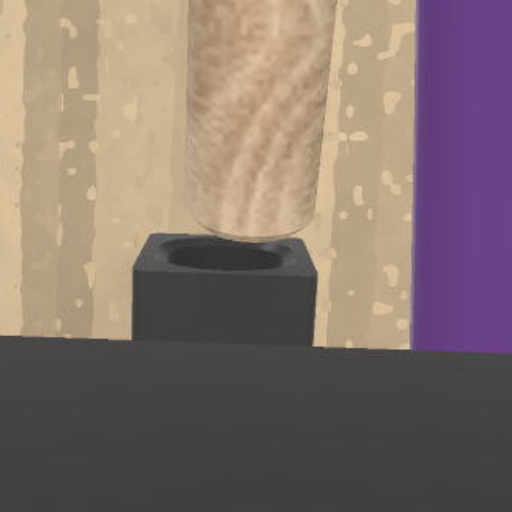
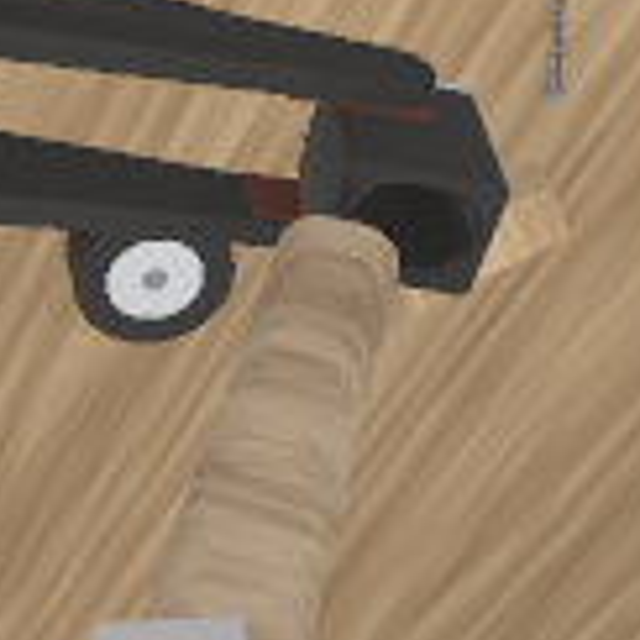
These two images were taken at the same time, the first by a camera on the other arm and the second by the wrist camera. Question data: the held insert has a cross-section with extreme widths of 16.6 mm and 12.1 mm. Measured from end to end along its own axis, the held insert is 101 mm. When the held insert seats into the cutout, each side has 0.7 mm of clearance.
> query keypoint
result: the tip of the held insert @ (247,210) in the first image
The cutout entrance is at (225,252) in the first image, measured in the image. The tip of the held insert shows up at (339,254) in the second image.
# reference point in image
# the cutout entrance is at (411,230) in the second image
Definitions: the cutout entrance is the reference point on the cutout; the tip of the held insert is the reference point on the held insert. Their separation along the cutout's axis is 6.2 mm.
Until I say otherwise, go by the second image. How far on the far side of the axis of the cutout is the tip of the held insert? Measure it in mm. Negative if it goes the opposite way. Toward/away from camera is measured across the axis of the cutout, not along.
-3

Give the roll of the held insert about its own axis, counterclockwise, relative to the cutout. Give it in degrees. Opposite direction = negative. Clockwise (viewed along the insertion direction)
6

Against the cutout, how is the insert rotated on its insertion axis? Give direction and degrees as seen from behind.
Anticlockwise 6°

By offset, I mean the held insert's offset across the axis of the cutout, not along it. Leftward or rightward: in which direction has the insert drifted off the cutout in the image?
Leftward

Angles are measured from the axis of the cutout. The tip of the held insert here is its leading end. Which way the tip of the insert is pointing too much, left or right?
It points too much to the right.

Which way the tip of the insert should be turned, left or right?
It should be turned to the left.

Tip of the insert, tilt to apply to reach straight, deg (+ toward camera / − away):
7°

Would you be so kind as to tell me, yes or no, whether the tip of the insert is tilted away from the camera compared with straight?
Yes
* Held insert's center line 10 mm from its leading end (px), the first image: (253,109)
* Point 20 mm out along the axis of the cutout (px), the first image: (232,63)
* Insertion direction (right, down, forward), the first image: [-0.03, 0.96, 0.29]
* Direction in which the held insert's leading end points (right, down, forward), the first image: [-0.03, 0.84, 0.55]
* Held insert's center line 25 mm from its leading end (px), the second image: (307,358)
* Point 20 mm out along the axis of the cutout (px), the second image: (435,316)
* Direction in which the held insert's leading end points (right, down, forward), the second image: [0.22, -0.56, 0.80]
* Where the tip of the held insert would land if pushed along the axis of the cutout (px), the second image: (333,229)
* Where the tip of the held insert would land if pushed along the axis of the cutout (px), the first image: (244,272)

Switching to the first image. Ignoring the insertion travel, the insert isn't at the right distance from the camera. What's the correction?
Move it farther from the camera.

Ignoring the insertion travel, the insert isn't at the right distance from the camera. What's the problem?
It's too close to the camera.
